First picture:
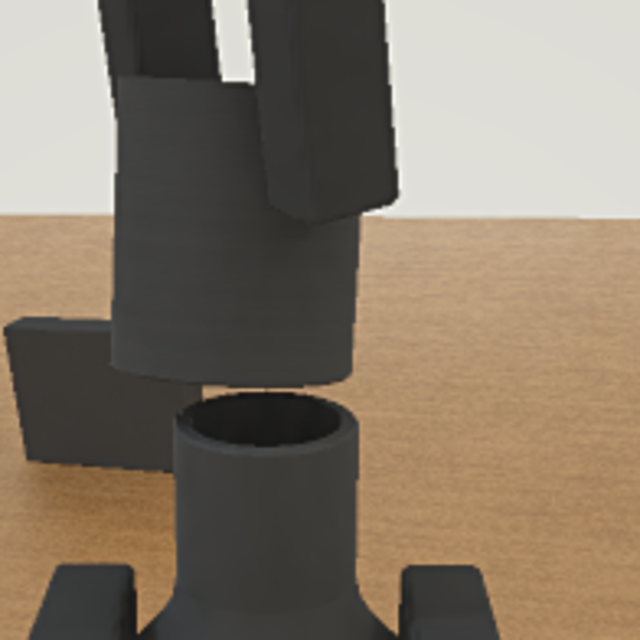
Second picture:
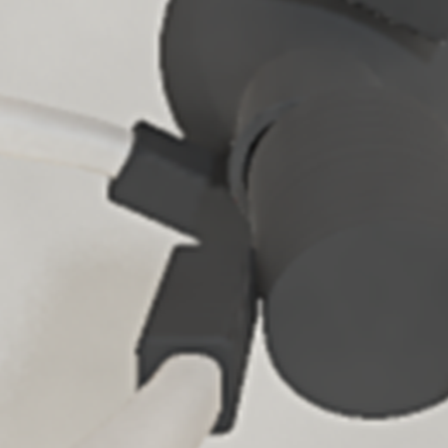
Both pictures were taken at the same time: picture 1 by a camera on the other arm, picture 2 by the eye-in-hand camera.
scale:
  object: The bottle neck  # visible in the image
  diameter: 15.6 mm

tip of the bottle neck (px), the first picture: (265, 419)
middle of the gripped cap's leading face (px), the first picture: (231, 370)
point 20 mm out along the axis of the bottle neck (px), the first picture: (265, 180)
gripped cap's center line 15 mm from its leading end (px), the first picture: (239, 188)
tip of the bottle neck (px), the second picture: (309, 174)
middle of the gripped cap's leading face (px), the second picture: (356, 180)
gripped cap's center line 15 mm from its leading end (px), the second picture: (373, 268)
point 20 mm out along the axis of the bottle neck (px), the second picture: (297, 268)
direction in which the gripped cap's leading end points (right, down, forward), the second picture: [-0.11, -0.53, 0.84]
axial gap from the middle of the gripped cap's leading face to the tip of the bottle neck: 3.2 mm
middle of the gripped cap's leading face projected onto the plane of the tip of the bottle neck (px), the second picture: (357, 166)
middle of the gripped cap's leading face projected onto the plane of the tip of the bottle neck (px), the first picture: (231, 405)
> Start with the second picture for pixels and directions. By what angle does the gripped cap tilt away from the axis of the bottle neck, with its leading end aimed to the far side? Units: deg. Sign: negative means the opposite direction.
-7
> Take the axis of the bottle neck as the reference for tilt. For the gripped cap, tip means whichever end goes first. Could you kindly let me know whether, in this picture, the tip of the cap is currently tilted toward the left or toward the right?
The tip is tilted toward the left.
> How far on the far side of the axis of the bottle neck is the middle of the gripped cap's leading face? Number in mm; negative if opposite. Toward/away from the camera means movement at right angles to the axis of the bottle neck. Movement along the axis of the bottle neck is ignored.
-1.3
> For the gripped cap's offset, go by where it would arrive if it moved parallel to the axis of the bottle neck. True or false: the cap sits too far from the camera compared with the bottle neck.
False
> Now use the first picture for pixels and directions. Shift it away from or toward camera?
Toward
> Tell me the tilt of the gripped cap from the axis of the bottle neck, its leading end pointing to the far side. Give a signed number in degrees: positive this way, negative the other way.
-10
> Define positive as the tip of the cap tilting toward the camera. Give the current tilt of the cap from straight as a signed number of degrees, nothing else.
10
